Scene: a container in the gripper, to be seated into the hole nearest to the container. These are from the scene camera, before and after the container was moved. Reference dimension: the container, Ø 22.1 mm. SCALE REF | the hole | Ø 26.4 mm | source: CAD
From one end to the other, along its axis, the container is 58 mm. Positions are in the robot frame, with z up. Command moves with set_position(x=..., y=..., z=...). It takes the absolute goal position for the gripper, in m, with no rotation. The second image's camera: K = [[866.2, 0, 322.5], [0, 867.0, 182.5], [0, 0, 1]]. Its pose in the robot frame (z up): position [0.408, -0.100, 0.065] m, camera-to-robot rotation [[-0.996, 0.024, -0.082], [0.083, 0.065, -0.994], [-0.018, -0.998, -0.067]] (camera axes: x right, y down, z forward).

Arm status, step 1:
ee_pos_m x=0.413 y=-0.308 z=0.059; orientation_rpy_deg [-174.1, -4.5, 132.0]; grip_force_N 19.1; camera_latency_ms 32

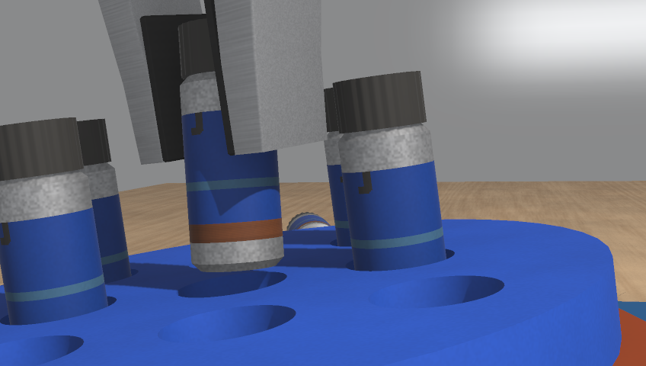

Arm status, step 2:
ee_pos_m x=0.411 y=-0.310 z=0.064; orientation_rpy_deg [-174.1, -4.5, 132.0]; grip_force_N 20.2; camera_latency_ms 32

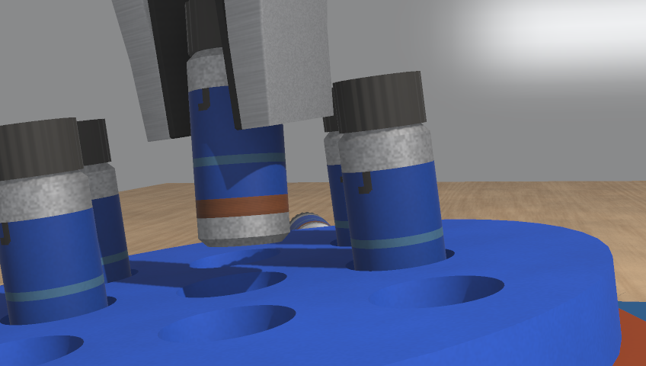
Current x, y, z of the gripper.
x=0.411 y=-0.310 z=0.064

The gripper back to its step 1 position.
set_position(x=0.413, y=-0.308, z=0.059)
